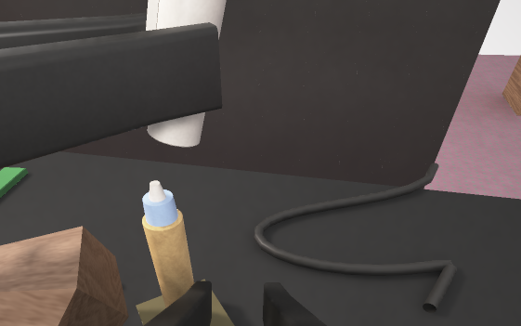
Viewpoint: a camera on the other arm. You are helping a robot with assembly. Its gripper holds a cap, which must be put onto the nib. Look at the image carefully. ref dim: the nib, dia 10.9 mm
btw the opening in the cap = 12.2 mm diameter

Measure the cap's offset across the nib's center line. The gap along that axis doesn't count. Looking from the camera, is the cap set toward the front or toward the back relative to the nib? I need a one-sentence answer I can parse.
It is set toward the back.
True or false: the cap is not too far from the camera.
False
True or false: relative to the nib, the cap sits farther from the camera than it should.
True
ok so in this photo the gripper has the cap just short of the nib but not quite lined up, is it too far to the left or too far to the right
too far to the right
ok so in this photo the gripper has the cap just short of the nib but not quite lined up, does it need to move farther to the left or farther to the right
farther to the left
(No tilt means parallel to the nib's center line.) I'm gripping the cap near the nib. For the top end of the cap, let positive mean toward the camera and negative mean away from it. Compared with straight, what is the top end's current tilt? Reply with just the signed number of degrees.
-2
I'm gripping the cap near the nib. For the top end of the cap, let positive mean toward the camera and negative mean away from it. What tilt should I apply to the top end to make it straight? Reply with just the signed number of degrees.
2
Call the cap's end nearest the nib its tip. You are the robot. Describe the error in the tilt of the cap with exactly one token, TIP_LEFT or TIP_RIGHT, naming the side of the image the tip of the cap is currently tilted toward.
TIP_LEFT
